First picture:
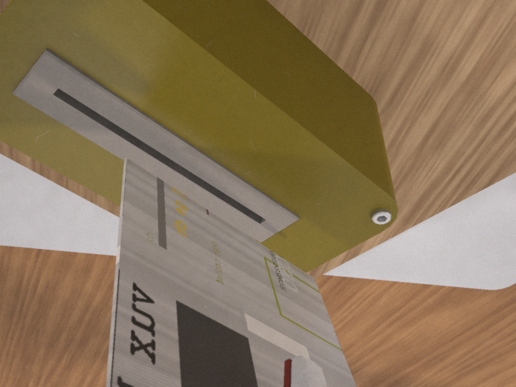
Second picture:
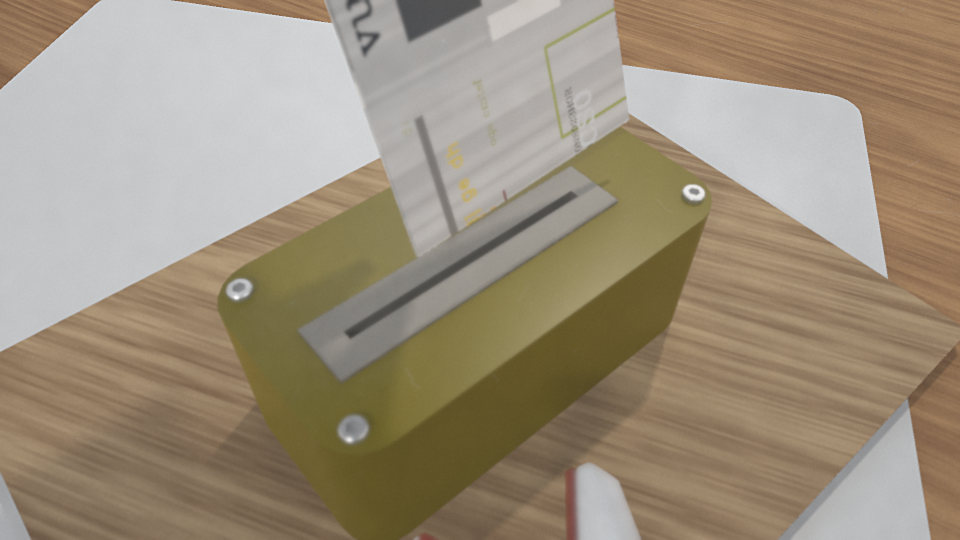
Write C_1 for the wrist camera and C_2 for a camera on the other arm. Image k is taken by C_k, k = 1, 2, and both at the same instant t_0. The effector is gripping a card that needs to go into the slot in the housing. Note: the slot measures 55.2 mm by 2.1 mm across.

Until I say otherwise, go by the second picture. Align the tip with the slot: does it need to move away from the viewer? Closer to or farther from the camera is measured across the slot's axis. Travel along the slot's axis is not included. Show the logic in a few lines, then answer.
The second picture: tip at x=530, y=183, slot at x=470, y=258
The first picture: tip at x=228, y=225, slot at x=171, y=164
Let g be the gap along the axis, d the offset away from the second picture's camera, and s the offset to the right in the second picture
s ≈ 10.6 mm
In the second picture it looks 14.2 mm out along the axis: 0.66 g + 0.75 d - 0.04 s = 14.2
In the first picture it looks 10.8 mm out along the axis: 0.71 g - 0.2 d + 0.67 s = 10.8
Solving: g = 8.6 mm, d = 12.0 mm
Final answer: no
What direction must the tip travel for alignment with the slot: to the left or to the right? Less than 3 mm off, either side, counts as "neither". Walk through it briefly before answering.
Tip at x=530, y=183, slot at x=470, y=258
Gap along the axis ≈ 8.6 mm
Pushed straight in, it lands at x=528, y=215
Its miss has a component of 55.4 px to the right
Scale that way ≈ 5.2 px/mm
Offset = 55.4 / 5.2 = 10.7 mm
Final answer: left
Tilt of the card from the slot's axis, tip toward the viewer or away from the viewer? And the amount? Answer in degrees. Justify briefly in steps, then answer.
If it were straight, the card would be seen about 48° from end-on
It's seen about 60° from end-on
Its tail end leans 60 - 48 = 12° away from the viewer, so its tip points toward the viewer
Final answer: toward, 12°
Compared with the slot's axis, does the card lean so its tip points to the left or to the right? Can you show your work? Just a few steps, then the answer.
Tip at x=530, y=183
30 mm back along its center line: x=495, y=29
If it were straight, that would be at x=542, y=42
The difference has a component of 47.5 px to the left
At about 6.21 px/mm, that's 47.5 / 6.21 = 7.6 mm
Its tail end leans asin(7.6 / 30) = 15° that way, so its tip points to the right
Final answer: right
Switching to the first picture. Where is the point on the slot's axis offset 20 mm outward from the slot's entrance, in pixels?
x=158, y=237
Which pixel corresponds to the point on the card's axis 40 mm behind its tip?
x=259, y=369
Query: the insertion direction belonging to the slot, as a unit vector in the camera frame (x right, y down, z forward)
[0.02, -0.74, 0.68]
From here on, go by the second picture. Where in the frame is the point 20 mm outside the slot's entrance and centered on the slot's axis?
x=470, y=178
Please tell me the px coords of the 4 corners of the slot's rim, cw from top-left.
x=344, y=330, x=570, y=191, x=577, y=196, x=351, y=338
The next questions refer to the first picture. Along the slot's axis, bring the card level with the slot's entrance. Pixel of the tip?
x=231, y=196
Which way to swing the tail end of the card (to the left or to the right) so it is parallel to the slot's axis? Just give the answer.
left
